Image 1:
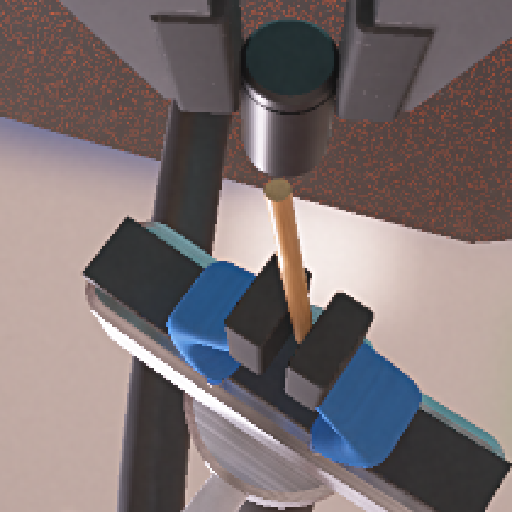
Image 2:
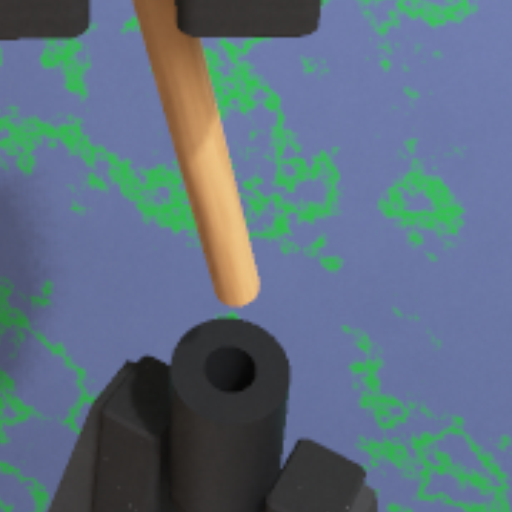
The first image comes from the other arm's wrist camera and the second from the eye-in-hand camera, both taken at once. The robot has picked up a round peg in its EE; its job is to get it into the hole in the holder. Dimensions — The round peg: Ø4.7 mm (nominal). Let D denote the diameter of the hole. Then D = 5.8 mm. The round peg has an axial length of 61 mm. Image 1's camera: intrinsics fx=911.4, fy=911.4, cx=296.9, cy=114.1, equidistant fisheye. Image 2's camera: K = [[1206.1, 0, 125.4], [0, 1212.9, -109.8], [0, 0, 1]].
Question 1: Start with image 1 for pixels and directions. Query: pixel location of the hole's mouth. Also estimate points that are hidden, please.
(285, 137)

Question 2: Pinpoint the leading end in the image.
(277, 190)

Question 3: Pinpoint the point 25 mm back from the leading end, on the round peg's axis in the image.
(290, 260)

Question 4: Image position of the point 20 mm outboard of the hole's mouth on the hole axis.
(283, 188)

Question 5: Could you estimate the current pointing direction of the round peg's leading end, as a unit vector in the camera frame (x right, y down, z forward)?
[-0.08, -0.61, -0.79]

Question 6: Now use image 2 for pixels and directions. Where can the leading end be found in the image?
(236, 285)

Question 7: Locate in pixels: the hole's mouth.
(230, 369)

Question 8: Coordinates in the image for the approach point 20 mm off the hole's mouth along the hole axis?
(237, 247)

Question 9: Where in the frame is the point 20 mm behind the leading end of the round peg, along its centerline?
(204, 161)

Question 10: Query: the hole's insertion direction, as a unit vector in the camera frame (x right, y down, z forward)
[0.01, 0.83, 0.56]

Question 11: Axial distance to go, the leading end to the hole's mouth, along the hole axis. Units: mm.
16.7 mm

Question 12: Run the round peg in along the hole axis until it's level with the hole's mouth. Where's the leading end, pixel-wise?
(230, 385)

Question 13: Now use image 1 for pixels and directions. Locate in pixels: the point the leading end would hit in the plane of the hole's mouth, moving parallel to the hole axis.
(279, 148)

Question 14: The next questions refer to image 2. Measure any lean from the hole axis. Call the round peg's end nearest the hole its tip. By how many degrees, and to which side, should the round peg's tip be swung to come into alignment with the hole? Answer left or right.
11 degrees, left

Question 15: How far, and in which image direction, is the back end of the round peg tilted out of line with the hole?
11° to the left

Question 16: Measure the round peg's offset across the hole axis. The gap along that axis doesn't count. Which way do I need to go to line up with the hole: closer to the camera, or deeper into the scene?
Deeper into the scene.

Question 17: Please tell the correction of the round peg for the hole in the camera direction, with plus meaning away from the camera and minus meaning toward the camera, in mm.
+2.1 mm

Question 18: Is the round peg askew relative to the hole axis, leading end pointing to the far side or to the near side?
Far side

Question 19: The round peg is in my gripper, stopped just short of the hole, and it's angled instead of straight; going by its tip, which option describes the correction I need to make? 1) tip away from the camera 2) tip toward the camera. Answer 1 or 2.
2

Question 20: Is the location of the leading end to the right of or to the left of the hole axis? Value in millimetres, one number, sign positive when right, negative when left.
0.1

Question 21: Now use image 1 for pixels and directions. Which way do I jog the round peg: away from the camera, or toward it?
away

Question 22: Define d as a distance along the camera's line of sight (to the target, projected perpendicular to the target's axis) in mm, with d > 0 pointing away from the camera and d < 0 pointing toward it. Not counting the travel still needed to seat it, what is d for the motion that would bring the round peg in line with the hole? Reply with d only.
1.8
